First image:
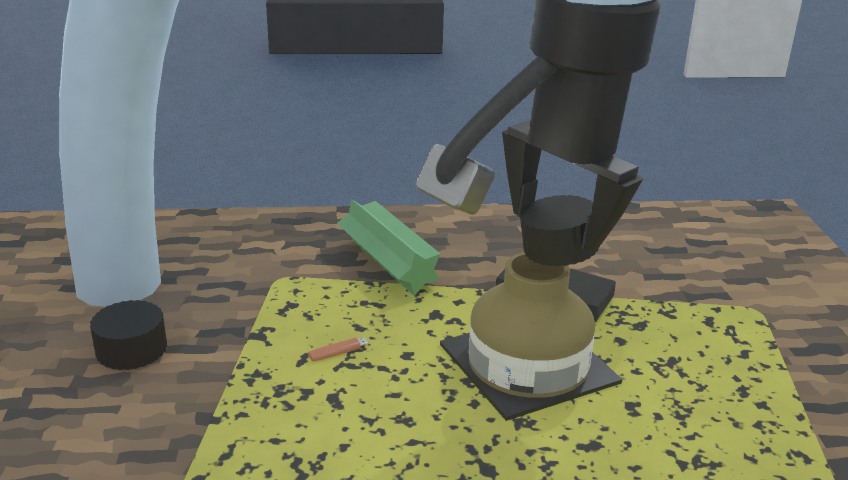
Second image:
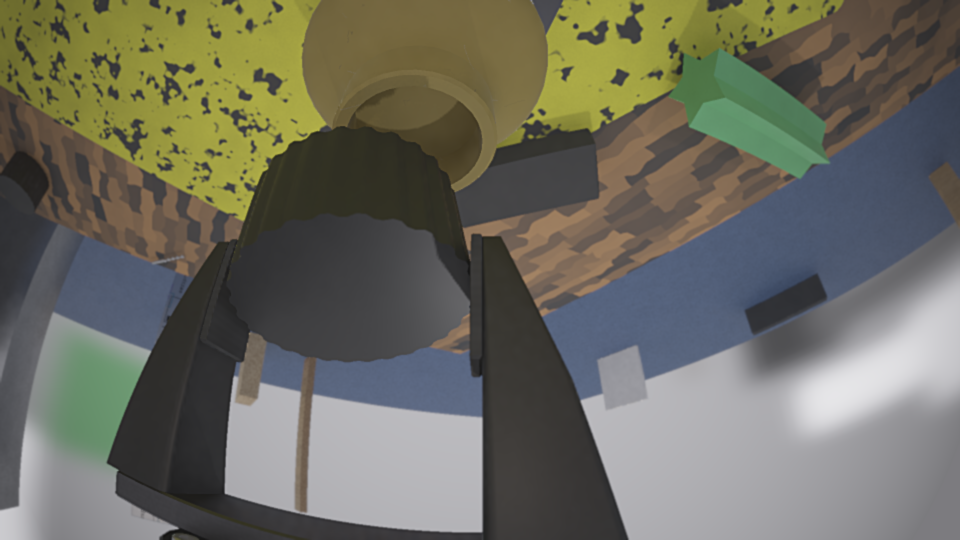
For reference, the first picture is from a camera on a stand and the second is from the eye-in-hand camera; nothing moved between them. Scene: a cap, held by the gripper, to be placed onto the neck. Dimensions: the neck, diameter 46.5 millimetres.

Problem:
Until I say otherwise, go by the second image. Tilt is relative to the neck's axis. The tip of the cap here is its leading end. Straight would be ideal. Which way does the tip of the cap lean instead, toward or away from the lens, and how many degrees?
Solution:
Away from the lens, 8°
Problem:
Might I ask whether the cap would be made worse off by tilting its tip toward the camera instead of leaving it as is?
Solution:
No
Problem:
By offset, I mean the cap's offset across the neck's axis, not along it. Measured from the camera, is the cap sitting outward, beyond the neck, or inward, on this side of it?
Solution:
Outward
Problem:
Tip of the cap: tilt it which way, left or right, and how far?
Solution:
6° to the right
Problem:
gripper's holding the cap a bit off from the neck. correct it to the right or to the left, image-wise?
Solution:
to the right
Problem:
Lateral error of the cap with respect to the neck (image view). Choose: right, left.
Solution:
Left
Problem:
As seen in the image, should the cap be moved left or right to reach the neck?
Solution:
Right
